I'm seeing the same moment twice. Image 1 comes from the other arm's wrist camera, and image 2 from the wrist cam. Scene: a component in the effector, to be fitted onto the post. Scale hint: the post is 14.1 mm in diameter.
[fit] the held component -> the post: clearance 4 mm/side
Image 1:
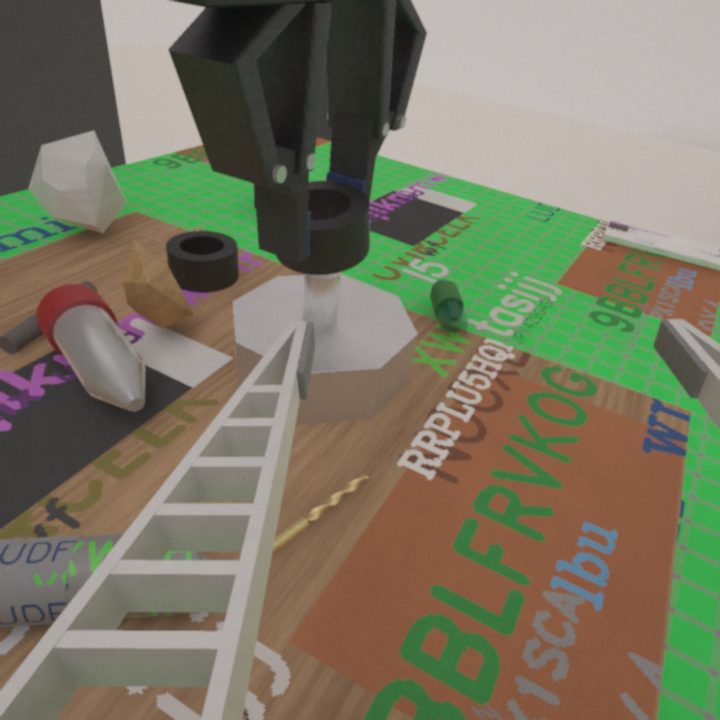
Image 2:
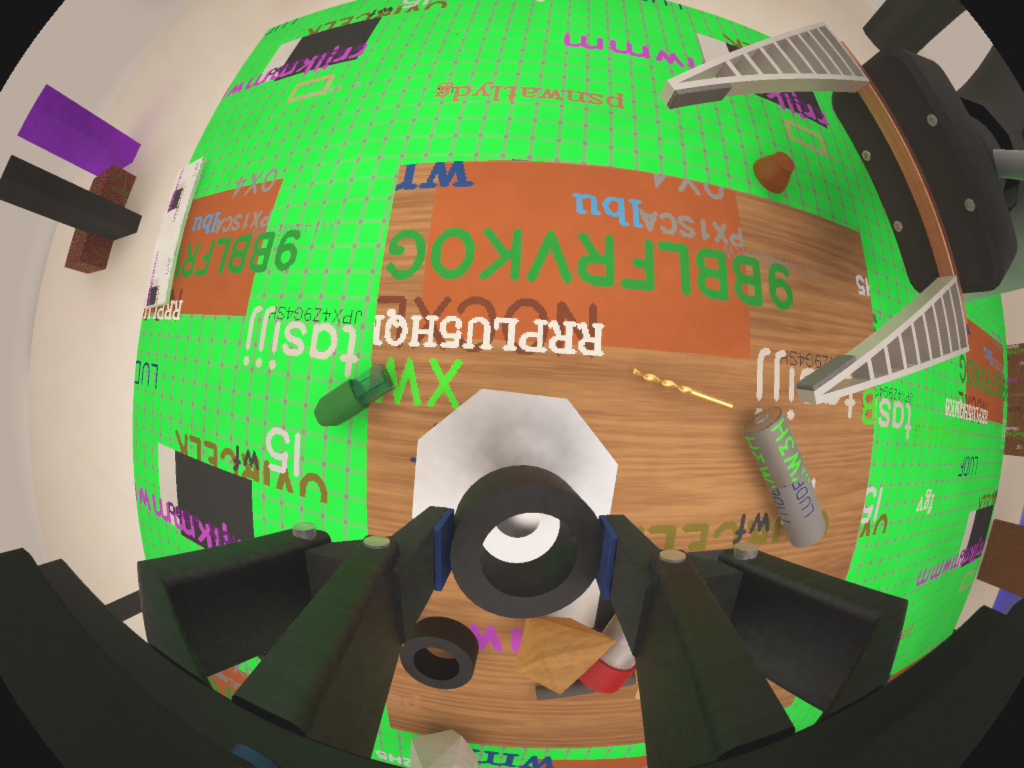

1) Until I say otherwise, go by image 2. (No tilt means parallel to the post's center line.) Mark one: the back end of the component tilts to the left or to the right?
right

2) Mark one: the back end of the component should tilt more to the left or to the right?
left

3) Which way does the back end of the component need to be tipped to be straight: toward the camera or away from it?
The back end needs to be tipped toward the camera.

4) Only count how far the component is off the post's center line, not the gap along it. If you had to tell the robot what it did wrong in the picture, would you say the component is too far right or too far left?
I'd say it's too far right.

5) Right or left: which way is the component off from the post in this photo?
It's off to the right.
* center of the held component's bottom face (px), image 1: [322, 248]
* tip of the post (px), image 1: [322, 270]
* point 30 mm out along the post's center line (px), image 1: [327, 193]
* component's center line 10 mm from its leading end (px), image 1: [320, 223]
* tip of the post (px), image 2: [517, 516]
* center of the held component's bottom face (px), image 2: [519, 527]
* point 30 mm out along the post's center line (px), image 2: [511, 559]
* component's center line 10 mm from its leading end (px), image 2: [524, 543]
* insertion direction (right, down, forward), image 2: [0.05, 0.03, 1.00]
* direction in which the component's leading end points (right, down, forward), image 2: [-0.11, -0.01, 0.99]
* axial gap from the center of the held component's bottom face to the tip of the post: 9.5 mm
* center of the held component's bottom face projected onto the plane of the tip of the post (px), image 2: [520, 516]
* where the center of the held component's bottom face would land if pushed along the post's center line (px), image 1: [321, 270]

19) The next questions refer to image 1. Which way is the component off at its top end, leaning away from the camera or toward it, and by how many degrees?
Toward the camera, 7°

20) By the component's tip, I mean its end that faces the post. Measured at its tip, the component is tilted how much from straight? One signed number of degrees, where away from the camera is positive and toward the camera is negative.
+7°

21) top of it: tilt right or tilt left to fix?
right

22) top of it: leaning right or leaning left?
left
